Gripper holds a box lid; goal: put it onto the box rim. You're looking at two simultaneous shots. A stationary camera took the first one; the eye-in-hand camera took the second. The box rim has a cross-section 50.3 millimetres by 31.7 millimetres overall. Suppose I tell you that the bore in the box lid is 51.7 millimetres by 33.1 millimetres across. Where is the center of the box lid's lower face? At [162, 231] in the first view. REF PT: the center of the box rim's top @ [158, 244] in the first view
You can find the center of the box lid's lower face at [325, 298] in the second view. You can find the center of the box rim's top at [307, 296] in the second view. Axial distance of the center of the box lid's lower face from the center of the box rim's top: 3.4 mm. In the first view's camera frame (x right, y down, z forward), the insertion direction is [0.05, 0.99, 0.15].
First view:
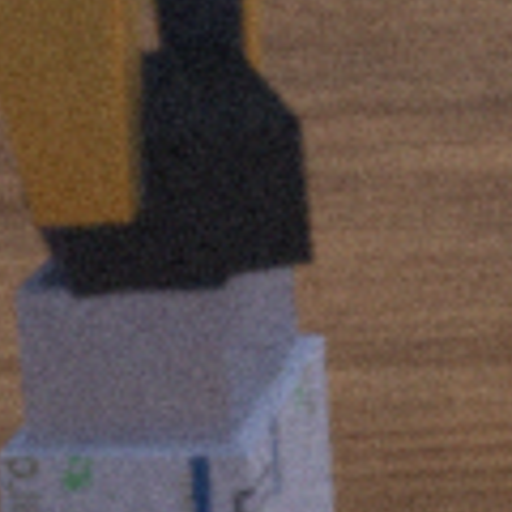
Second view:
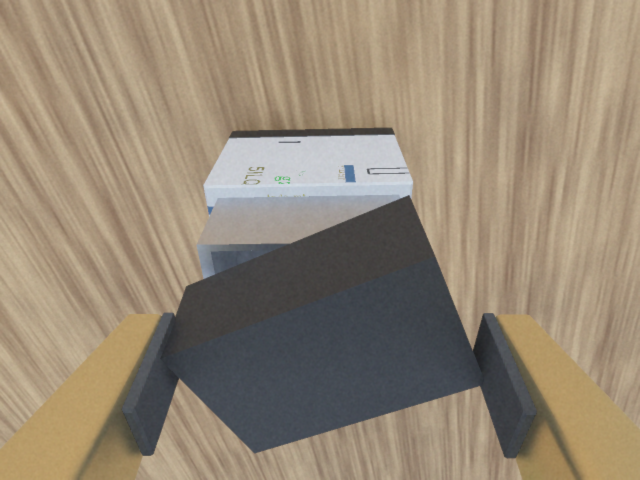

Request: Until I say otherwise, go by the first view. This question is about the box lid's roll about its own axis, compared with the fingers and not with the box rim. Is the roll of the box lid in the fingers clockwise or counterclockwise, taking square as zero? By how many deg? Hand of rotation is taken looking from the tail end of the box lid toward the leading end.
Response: Counterclockwise, 24 degrees
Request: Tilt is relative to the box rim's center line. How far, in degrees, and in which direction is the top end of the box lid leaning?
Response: 2° to the left
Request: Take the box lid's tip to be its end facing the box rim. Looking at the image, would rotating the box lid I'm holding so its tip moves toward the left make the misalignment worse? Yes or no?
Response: No
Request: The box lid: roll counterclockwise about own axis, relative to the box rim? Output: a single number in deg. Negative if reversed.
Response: 24
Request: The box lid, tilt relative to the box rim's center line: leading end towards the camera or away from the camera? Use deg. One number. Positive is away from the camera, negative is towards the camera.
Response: 2
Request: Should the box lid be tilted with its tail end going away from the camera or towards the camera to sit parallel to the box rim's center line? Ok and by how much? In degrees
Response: Away, 2 degrees
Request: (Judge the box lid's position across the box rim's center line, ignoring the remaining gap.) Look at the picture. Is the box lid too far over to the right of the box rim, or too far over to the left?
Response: right
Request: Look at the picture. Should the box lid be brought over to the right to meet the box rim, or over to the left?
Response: left
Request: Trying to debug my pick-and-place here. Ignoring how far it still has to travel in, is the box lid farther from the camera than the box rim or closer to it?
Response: Closer
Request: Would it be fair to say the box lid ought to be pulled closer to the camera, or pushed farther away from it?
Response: pushed
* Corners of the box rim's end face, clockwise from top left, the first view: [101, 201], [289, 200], [221, 291], [15, 292]
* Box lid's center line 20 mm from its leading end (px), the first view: [150, 107]
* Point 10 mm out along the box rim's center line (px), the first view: [153, 182]
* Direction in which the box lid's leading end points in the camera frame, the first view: [0.08, 0.98, 0.18]
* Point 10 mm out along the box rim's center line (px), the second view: [305, 324]
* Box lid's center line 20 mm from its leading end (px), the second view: [328, 363]
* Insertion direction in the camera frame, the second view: [0.01, -0.54, 0.84]
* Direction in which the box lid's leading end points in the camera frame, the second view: [-0.03, -0.55, 0.83]
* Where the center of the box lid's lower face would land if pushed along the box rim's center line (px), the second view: [325, 289]
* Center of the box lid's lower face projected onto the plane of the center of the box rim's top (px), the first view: [164, 252]
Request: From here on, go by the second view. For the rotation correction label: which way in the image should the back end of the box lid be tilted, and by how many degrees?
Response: Left, 2°
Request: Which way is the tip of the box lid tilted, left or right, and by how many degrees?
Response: Left, 2 degrees
